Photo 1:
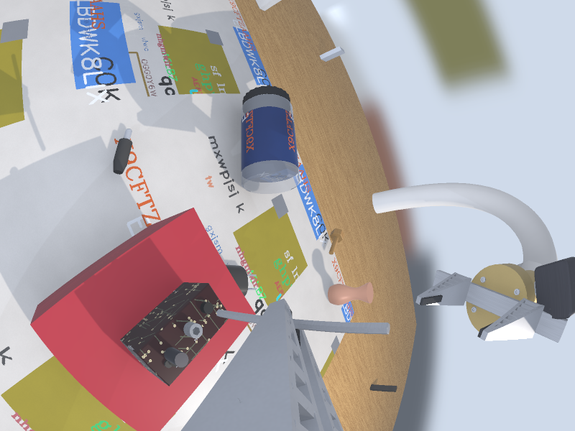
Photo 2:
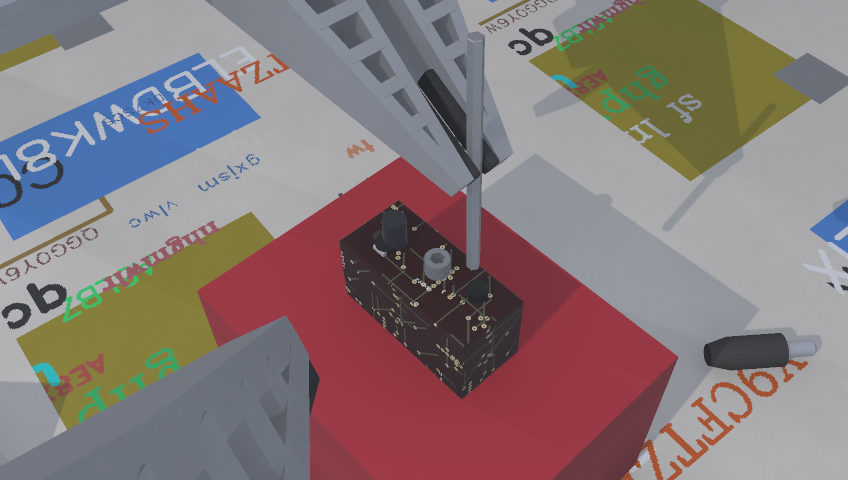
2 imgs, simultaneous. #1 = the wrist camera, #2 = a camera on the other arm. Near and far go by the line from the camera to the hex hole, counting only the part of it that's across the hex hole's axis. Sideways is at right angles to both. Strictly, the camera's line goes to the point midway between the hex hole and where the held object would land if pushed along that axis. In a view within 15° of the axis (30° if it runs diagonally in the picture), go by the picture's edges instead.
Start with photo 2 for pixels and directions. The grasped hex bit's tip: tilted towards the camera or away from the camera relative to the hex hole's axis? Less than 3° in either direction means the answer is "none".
none

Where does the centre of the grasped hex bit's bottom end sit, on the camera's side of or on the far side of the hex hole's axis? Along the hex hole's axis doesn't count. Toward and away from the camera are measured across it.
Camera's side

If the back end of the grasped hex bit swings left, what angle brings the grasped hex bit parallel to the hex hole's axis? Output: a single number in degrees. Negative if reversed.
-1
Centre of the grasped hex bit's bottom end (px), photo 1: (219, 313)
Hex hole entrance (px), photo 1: (196, 331)
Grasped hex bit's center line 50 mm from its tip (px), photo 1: (337, 327)
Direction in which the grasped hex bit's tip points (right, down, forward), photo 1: [-0.81, 0.16, 0.57]
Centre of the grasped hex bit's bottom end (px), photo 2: (473, 265)
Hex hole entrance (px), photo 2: (437, 258)
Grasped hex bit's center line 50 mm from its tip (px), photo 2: (475, 99)
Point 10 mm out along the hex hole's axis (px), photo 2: (437, 231)
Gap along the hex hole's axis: 5.8 mm
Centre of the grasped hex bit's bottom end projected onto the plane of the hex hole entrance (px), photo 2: (472, 280)
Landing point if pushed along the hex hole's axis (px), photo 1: (210, 311)

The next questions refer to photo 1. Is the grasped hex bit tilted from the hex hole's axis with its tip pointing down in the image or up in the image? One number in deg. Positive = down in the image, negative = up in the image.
-1

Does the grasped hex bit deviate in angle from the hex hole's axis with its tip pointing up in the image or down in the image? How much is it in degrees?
Up, 1°

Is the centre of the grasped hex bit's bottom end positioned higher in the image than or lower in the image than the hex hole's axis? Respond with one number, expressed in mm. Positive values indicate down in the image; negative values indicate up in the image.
-9.2

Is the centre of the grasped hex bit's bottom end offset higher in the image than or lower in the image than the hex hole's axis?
Higher
